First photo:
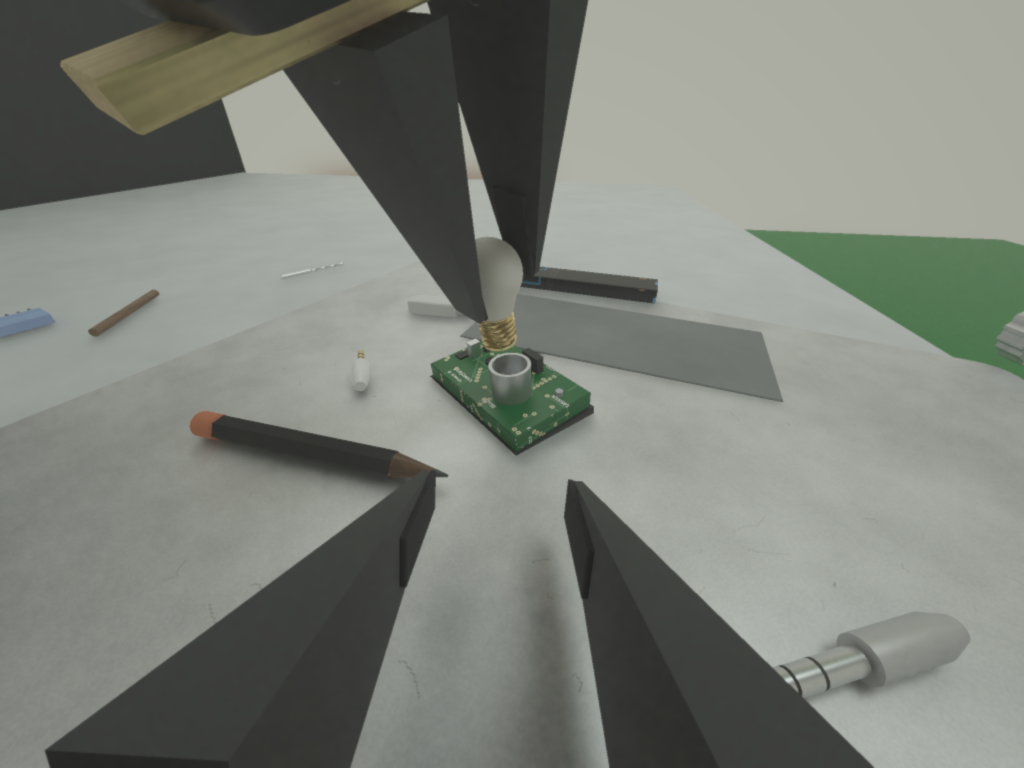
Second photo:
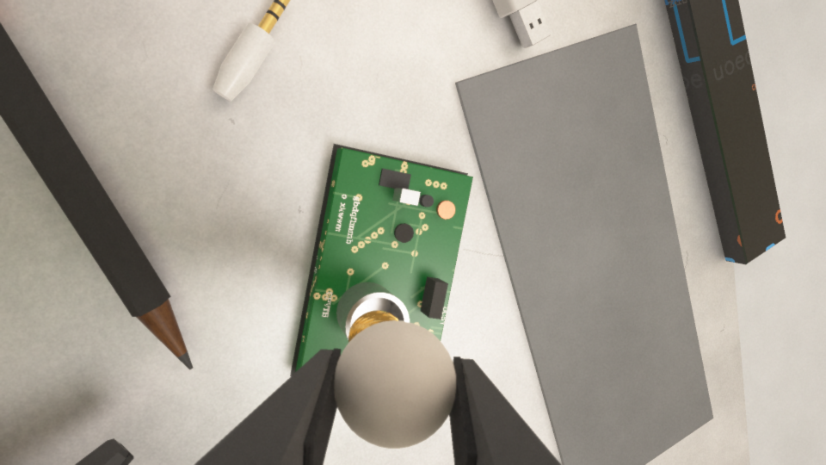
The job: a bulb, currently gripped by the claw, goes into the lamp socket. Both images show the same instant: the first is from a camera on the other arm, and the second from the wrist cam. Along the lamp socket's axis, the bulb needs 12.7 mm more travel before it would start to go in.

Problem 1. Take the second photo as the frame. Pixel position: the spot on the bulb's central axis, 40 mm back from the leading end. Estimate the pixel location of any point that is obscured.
(405, 406)

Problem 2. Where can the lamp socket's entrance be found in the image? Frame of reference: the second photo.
(377, 324)

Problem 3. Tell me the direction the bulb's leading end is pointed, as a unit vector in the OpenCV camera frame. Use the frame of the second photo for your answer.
[-0.20, -0.11, 0.97]

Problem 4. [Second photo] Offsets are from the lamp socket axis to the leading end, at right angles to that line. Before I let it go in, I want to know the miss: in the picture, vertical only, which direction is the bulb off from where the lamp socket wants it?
Up

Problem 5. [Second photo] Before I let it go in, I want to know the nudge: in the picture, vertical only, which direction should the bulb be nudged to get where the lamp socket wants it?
Down

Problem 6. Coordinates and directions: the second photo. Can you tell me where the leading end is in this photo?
(375, 336)

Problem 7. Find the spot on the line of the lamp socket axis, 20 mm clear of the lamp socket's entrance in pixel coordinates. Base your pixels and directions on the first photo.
(506, 322)

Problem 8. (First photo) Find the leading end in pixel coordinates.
(499, 341)

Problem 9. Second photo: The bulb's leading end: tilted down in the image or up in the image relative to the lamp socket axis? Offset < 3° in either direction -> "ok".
ok

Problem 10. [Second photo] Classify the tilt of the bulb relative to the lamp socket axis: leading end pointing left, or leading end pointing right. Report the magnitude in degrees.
right, 6°

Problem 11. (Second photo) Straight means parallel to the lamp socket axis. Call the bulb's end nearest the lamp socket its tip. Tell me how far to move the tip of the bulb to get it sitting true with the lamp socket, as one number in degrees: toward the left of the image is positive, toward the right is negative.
6°

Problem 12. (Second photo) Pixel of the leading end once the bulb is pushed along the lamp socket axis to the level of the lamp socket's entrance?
(364, 322)

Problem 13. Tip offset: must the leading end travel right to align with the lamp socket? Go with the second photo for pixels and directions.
yes

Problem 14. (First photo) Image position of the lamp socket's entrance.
(509, 364)

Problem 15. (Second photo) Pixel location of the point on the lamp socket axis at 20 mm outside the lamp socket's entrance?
(397, 347)

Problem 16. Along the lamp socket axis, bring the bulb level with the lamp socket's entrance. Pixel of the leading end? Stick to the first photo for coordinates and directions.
(502, 367)

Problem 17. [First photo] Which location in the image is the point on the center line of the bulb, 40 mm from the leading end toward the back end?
(483, 242)
